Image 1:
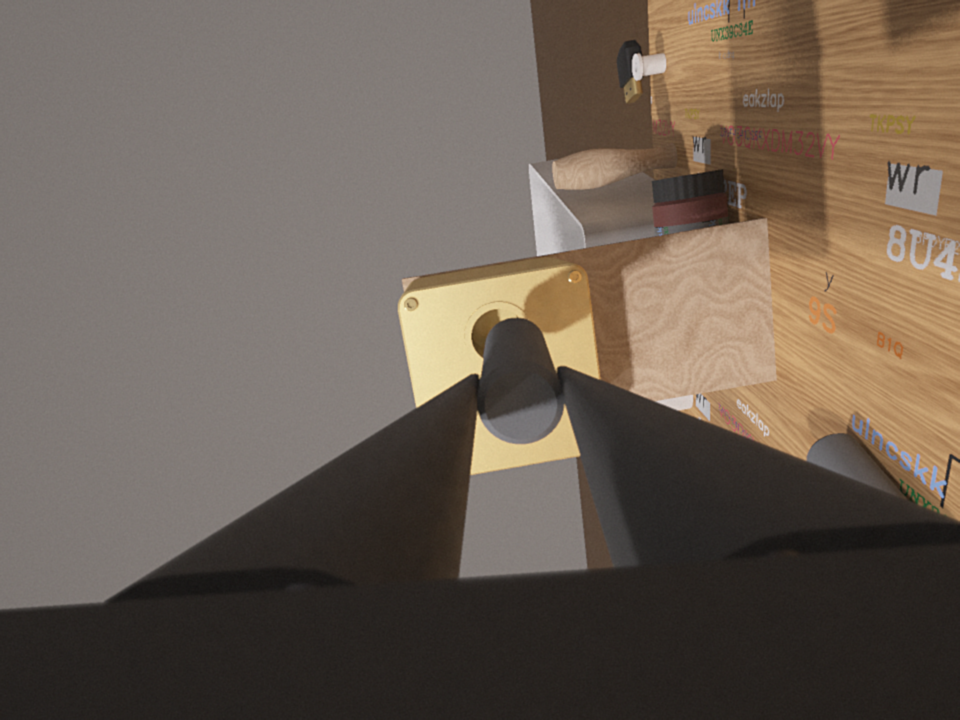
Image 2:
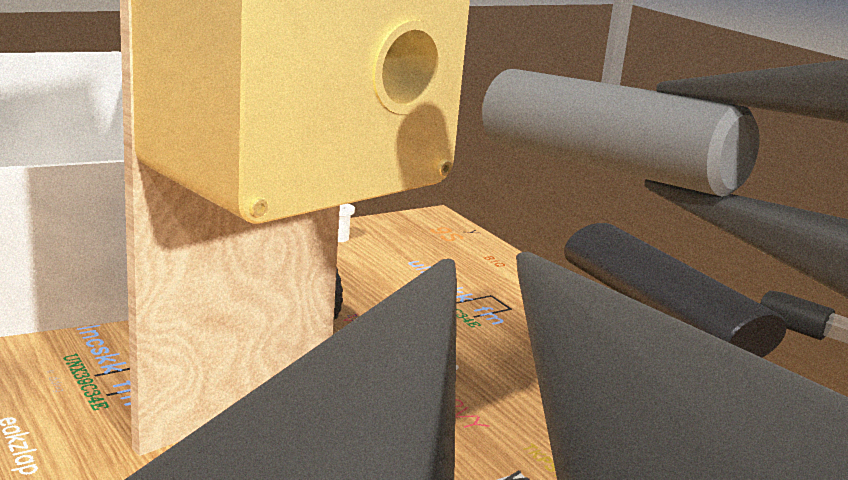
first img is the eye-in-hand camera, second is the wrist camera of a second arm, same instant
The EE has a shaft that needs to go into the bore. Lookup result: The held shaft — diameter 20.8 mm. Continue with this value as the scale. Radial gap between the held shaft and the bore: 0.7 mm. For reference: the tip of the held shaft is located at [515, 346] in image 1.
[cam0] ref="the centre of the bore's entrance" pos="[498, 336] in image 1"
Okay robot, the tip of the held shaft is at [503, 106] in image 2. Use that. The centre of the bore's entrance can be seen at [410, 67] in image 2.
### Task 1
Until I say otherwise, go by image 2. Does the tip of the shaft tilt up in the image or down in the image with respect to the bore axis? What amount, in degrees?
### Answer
Down, 5 degrees
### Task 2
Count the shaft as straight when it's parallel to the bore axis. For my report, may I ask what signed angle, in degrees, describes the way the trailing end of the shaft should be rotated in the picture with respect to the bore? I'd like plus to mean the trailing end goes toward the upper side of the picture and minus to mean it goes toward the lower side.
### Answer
-5°
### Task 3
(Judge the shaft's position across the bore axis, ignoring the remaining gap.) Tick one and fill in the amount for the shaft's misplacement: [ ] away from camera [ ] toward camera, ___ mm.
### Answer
Away from camera, 3.0 mm
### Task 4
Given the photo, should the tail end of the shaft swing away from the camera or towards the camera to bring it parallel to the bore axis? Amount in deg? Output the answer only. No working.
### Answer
Away, 1 degree
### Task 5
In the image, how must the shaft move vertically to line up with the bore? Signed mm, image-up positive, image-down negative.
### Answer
+2.5 mm
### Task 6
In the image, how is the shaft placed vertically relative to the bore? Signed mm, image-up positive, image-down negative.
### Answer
-2.5 mm
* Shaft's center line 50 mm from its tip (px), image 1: [518, 383]
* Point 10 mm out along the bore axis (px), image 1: [500, 340]
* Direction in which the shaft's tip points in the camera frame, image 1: [0.04, -0.22, 0.98]
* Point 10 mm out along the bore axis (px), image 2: [434, 75]
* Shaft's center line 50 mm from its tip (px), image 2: [660, 137]
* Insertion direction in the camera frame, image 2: [-0.68, -0.32, 0.65]
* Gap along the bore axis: 35.1 mm
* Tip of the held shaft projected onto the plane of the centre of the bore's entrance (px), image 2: [415, 78]
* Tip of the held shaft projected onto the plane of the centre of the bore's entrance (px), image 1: [505, 329]
